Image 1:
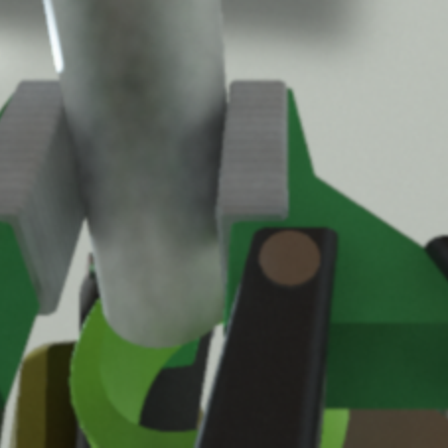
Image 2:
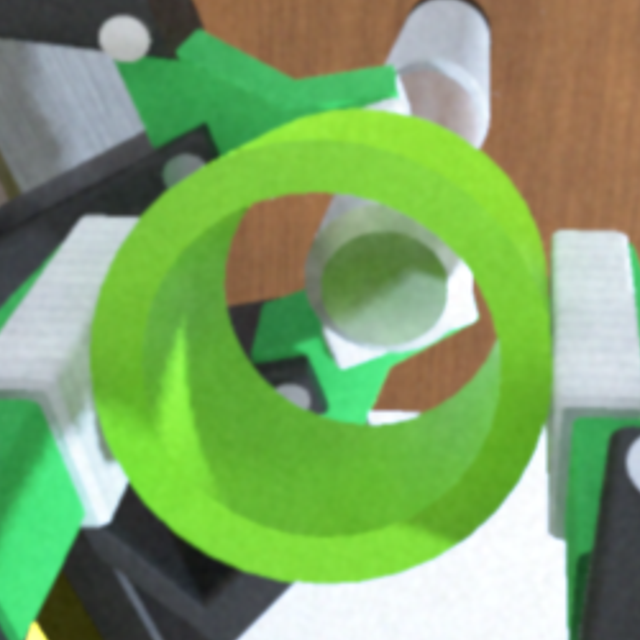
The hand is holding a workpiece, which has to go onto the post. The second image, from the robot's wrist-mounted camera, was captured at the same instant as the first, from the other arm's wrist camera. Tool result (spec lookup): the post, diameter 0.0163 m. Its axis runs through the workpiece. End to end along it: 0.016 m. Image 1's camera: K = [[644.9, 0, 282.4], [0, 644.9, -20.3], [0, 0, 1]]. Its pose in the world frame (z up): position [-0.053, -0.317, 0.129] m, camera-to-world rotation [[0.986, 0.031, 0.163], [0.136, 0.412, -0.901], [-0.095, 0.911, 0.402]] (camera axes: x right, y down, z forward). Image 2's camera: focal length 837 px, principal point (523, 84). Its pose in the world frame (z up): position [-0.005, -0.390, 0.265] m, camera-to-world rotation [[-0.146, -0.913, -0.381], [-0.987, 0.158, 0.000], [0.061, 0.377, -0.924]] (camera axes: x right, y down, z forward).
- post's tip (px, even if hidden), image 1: (173, 297)
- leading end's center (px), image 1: (200, 325)
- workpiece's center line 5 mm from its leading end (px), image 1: (209, 351)
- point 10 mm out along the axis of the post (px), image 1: (179, 352)
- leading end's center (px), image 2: (365, 289)
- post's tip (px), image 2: (385, 290)
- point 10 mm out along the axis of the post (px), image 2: (371, 350)
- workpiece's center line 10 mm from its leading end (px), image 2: (340, 333)
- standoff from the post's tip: 4.8 mm
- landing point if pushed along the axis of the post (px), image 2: (372, 263)
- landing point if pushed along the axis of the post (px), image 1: (197, 298)
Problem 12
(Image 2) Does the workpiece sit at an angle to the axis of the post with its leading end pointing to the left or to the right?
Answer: right
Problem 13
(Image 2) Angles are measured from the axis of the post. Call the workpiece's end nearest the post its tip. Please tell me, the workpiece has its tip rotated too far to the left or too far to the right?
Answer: Too far to the right.
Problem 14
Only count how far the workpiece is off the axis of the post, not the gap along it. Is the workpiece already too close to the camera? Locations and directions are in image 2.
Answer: Yes
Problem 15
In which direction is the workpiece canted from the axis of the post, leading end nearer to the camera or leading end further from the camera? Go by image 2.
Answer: further
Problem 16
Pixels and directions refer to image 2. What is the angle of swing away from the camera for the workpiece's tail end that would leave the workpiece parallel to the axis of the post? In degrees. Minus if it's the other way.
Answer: 9
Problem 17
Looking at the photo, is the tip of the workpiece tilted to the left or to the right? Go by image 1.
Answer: To the left.
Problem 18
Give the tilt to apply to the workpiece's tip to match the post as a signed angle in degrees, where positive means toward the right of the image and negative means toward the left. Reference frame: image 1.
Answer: +10°
